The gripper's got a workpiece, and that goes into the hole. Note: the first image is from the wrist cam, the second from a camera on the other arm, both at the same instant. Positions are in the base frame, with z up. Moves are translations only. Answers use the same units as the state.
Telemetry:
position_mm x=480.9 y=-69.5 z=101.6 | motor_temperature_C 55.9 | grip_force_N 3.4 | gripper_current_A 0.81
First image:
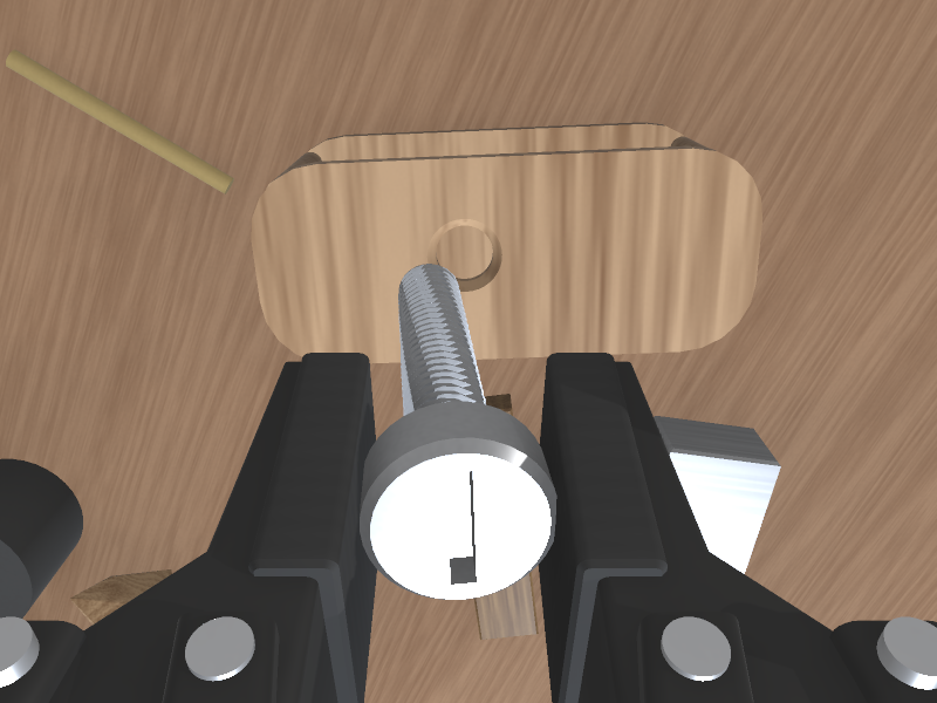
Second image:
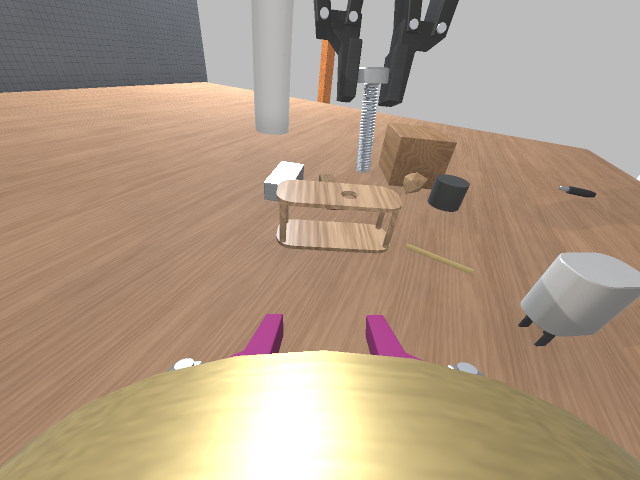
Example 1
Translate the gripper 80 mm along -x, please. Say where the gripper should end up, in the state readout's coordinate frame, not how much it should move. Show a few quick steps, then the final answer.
Now at x=480.9 y=-69.5 z=101.6
Move by x=-80.0 y=0.0 z=0.0
x: 480.9 - 80.0 = 400.9
y: -69.5 + 0.0 = -69.5
z: 101.6 + 0.0 = 101.6
=> x=400.9 y=-69.5 z=101.6
